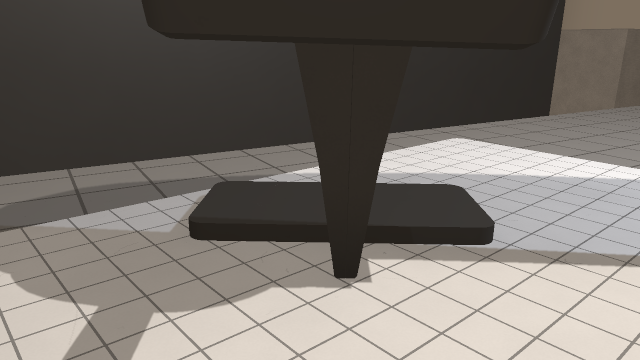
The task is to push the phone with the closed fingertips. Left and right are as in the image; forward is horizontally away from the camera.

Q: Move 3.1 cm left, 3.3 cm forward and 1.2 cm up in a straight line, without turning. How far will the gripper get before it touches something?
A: All the way
